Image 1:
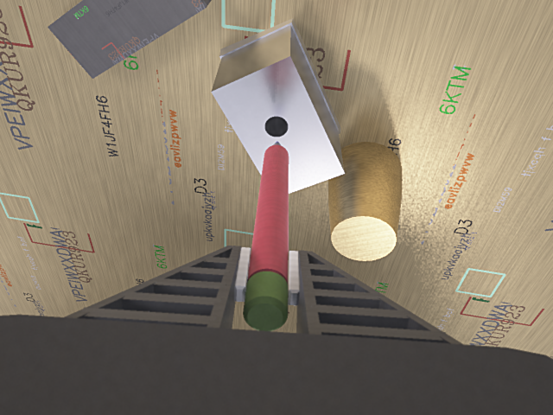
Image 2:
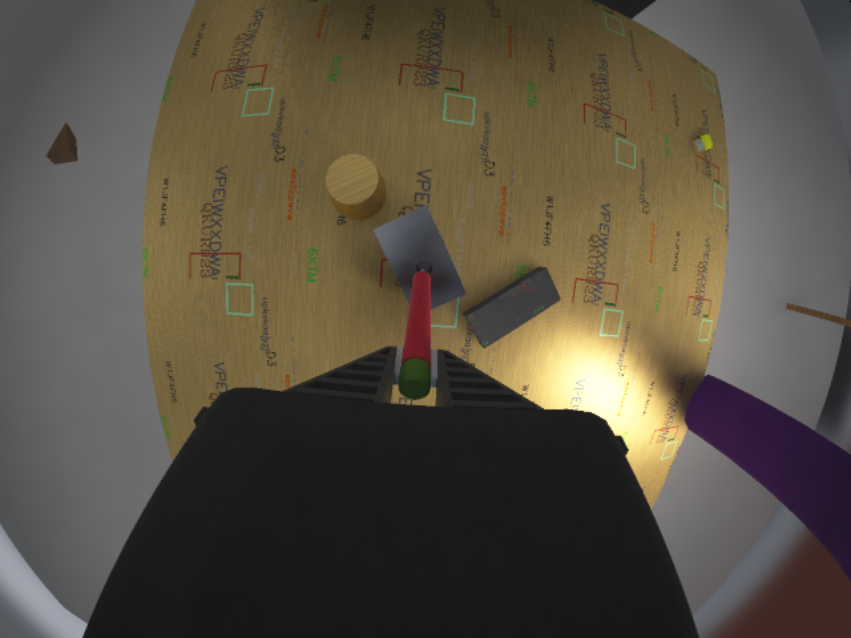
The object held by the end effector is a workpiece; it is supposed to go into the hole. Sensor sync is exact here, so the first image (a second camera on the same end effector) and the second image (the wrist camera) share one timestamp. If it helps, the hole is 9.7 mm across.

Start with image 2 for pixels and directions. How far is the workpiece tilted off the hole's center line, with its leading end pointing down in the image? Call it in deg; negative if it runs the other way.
-12
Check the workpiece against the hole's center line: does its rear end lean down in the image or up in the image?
Down
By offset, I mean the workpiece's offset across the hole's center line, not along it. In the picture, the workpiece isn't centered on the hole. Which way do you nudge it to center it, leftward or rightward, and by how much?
Rightward, 0.7 mm
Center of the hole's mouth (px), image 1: (276, 126)
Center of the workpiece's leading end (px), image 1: (277, 142)
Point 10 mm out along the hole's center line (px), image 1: (275, 139)
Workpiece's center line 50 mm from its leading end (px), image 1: (273, 198)
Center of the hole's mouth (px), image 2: (424, 268)
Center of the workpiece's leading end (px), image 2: (422, 269)
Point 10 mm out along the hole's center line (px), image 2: (423, 270)
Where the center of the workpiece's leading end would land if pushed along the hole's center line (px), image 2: (423, 267)
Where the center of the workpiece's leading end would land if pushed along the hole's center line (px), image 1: (278, 128)
